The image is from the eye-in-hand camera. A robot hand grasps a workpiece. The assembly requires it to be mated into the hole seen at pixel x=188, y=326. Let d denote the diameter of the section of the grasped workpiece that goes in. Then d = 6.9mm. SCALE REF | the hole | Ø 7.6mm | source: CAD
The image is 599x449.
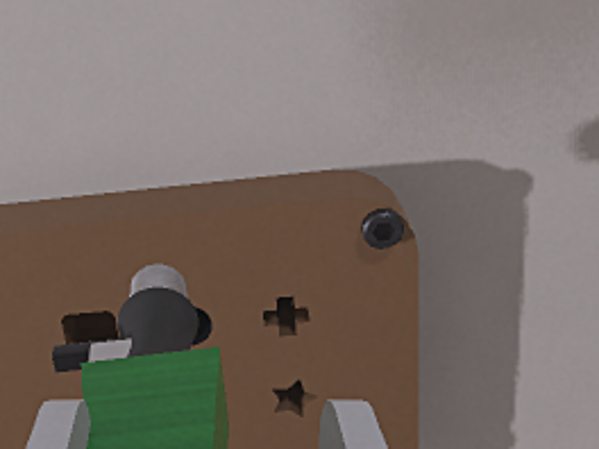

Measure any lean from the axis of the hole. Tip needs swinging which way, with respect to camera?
Toward the camera.
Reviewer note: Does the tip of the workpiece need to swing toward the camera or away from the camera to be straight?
The tip needs to swing 4° toward the camera.
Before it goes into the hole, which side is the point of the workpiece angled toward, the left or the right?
It's angled toward the left.
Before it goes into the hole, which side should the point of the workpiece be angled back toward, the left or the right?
It should be angled back toward the right.
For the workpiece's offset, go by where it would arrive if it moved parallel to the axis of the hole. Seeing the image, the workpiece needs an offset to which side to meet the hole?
The right
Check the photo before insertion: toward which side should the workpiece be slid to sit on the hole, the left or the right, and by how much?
The right, 4.4 mm
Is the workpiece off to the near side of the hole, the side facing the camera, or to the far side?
near
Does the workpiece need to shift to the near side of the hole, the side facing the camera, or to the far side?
far
